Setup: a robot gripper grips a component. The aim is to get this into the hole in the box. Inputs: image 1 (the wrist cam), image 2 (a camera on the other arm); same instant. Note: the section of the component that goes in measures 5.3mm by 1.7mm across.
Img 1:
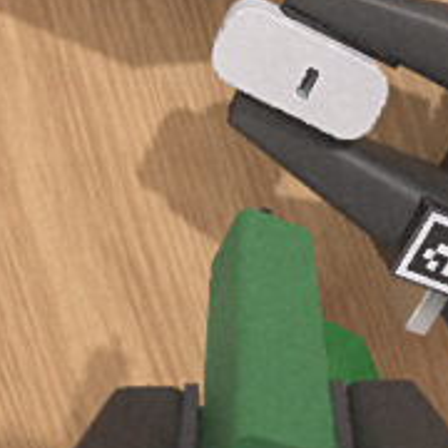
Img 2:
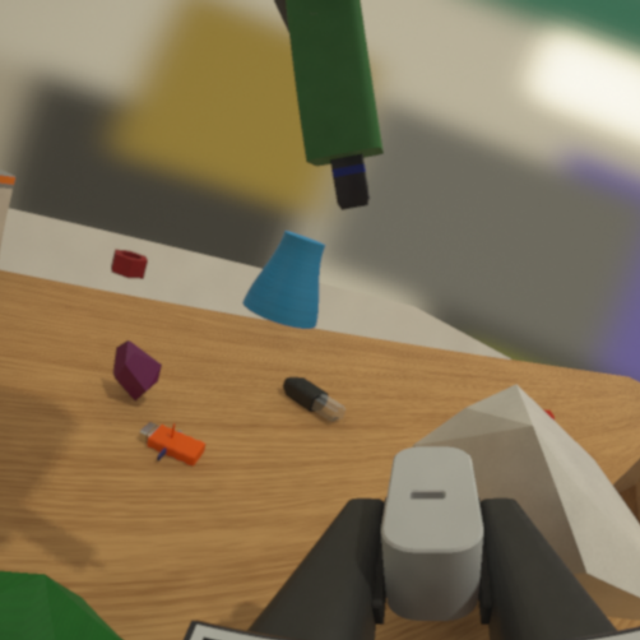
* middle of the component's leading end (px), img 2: [354, 207]
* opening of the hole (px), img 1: [307, 84]
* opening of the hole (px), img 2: [427, 494]
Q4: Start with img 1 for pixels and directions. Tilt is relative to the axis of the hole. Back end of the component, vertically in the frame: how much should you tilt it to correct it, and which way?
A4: 10°, up
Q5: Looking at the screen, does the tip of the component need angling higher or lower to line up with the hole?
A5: Lower
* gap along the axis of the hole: 47.8 mm
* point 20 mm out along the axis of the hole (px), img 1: [314, 111]
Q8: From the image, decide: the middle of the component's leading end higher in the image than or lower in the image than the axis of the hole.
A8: lower
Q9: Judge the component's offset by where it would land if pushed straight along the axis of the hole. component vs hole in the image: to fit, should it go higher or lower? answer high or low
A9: high
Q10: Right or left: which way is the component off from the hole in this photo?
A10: It's off to the left.
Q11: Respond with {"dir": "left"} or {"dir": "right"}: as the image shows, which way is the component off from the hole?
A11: {"dir": "left"}
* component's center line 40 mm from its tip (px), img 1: [265, 427]
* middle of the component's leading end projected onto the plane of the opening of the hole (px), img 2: [365, 479]
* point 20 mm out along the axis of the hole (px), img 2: [426, 386]
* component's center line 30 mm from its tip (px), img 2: [328, 34]
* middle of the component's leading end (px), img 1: [259, 219]
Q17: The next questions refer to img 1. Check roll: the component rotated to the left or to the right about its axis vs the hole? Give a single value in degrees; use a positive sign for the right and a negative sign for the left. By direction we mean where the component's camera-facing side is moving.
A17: -3
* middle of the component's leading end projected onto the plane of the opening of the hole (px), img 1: [258, 124]
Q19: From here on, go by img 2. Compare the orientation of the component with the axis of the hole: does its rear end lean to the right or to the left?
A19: left
